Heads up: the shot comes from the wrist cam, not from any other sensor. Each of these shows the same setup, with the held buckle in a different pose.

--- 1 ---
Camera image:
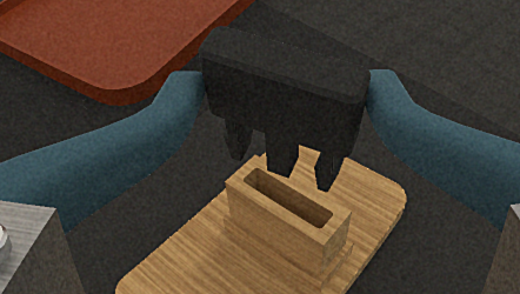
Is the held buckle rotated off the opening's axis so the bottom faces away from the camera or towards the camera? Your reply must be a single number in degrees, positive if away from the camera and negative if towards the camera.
+10.0
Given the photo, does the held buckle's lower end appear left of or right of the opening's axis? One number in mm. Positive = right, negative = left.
-1
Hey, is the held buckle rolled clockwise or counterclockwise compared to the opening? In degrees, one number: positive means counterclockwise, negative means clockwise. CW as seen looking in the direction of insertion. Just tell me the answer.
+15.5
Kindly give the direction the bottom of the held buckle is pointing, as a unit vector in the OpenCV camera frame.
[0.01, 0.70, 0.71]

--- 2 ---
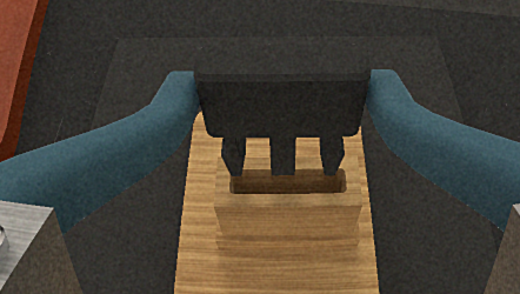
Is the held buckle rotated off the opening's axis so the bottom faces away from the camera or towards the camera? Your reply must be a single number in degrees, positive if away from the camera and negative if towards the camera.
0.0
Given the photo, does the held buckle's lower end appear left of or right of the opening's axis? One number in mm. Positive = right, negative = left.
-1
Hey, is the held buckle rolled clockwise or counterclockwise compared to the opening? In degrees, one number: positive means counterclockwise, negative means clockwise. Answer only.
0.0
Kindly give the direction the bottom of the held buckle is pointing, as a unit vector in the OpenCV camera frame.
[0.01, 0.70, 0.71]

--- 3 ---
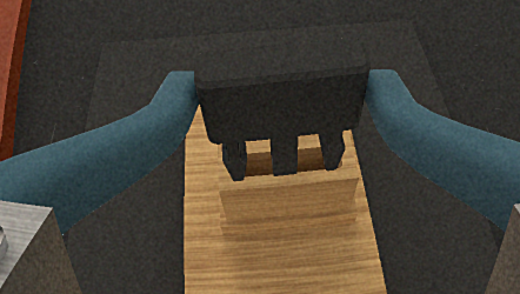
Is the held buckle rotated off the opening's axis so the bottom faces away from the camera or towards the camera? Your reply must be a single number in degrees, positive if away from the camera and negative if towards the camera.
+0.1
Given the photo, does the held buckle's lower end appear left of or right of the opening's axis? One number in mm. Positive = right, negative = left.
-1
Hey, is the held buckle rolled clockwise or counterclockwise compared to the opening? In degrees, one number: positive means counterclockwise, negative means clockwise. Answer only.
+1.2
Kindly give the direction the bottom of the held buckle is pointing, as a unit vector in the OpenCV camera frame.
[0.01, 0.70, 0.71]

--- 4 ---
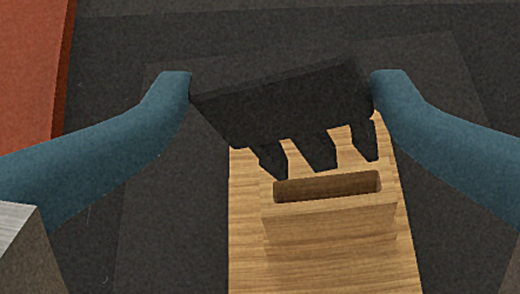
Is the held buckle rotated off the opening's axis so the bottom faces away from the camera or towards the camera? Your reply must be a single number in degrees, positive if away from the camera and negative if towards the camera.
+0.4
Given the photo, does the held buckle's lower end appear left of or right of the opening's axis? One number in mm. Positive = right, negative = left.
0
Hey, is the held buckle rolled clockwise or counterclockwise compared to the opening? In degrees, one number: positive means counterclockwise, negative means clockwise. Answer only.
-2.8
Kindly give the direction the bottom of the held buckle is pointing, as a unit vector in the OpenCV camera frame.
[0.37, 0.65, 0.66]

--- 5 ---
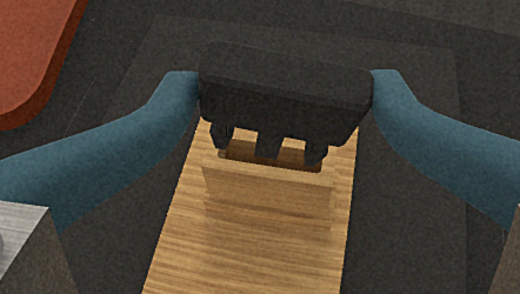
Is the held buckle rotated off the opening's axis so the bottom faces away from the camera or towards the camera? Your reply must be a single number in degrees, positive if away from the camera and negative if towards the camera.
+12.2
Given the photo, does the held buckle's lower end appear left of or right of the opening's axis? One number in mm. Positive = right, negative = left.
-1
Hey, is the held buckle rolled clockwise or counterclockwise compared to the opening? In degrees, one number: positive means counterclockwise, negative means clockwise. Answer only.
+2.3
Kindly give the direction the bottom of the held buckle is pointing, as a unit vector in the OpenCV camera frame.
[-0.13, 0.54, 0.83]

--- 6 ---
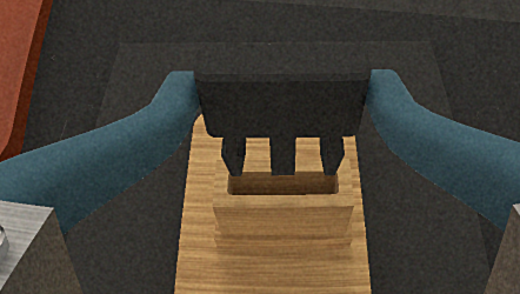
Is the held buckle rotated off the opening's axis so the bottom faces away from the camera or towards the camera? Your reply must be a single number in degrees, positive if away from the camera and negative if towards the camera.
0.0
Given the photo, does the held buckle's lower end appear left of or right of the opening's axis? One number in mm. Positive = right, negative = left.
0
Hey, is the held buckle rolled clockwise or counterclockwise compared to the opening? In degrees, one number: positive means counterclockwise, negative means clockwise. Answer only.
0.0
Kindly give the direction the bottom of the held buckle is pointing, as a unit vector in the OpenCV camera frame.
[0.01, 0.70, 0.71]

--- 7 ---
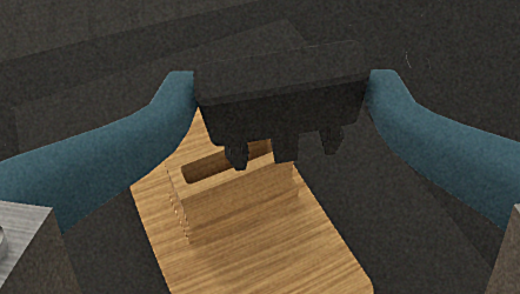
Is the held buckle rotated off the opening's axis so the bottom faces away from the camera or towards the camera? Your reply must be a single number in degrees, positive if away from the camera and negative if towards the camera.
+11.4
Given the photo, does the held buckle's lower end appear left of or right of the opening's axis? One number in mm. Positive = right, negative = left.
+16
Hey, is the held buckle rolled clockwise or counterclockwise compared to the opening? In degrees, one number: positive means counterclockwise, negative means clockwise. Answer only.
-17.4
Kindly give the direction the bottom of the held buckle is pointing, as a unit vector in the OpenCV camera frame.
[0.01, 0.59, 0.81]

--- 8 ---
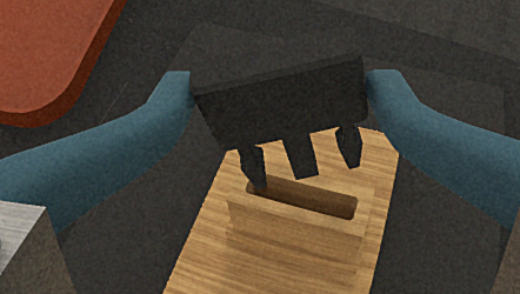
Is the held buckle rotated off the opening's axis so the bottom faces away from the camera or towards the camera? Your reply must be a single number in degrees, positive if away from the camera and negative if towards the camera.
-1.8
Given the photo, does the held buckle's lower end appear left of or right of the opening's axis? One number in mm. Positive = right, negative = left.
+1
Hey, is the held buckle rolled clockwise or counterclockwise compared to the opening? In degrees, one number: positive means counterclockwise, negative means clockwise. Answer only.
+24.6
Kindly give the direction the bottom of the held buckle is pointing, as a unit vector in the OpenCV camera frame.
[0.20, 0.72, 0.66]
